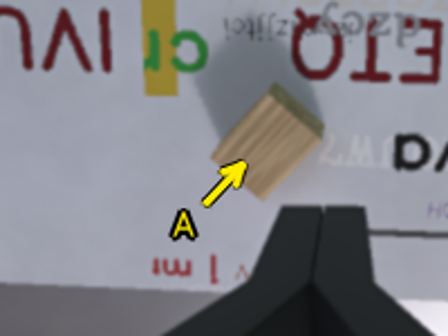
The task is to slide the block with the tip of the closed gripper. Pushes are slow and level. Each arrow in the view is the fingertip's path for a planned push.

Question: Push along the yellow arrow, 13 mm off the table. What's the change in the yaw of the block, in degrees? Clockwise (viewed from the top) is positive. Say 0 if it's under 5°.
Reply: 0
